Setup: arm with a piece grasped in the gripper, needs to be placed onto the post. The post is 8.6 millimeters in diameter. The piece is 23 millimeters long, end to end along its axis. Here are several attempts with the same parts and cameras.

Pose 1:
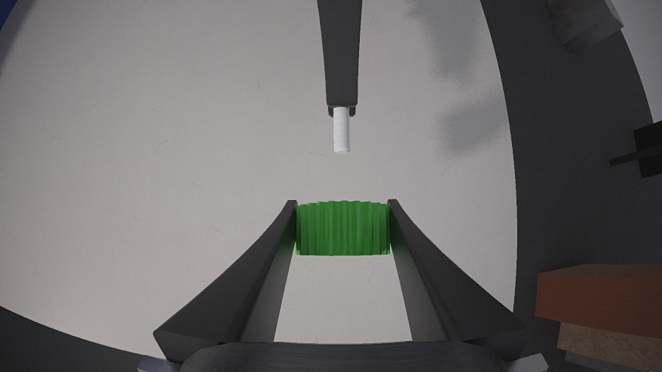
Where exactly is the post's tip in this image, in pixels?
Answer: (342, 152)

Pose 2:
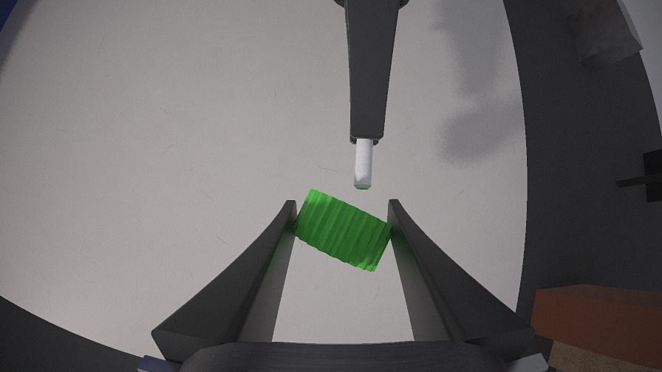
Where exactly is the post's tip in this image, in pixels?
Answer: (362, 188)

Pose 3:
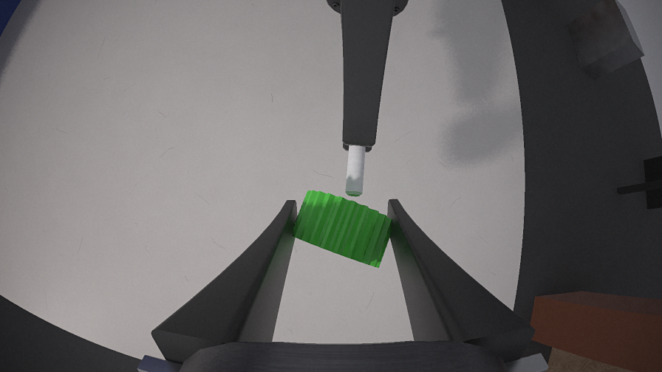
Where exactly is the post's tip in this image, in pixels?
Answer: (353, 195)

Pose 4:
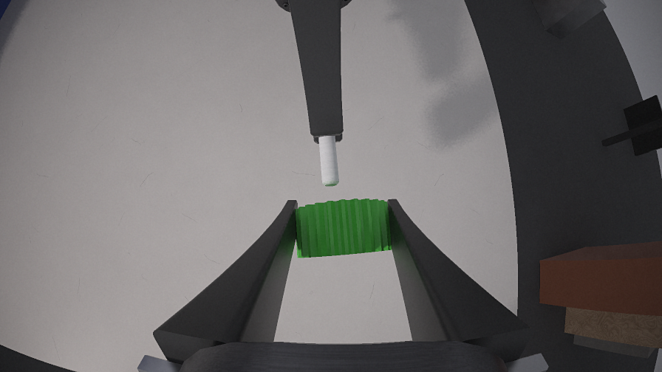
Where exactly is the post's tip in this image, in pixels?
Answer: (330, 185)

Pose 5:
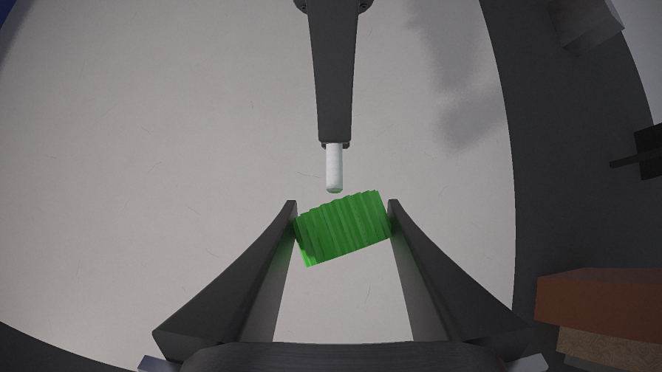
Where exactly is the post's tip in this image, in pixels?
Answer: (334, 192)

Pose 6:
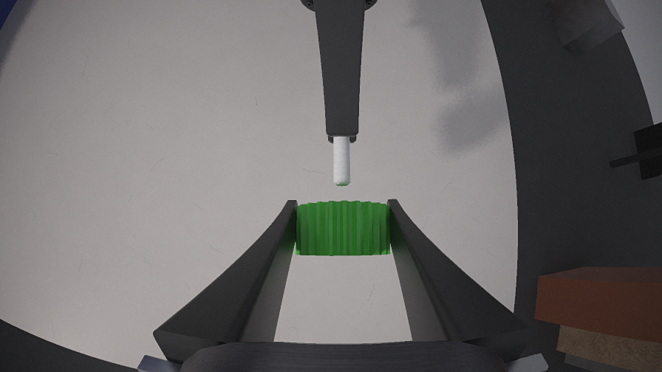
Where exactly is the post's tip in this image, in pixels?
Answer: (342, 184)

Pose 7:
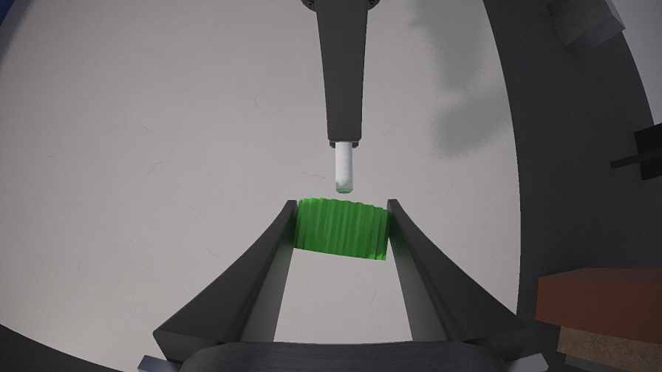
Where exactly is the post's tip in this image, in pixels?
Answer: (344, 192)

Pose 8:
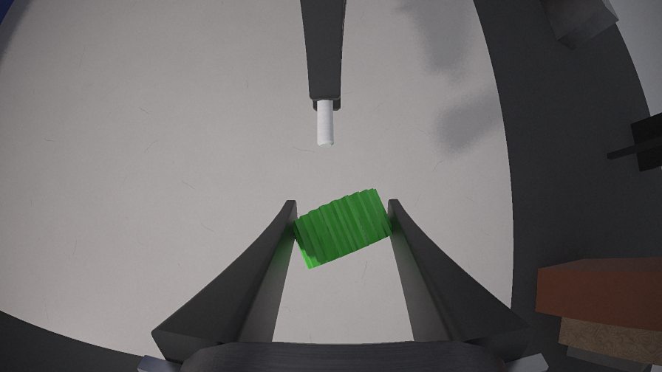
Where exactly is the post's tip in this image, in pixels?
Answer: (325, 145)
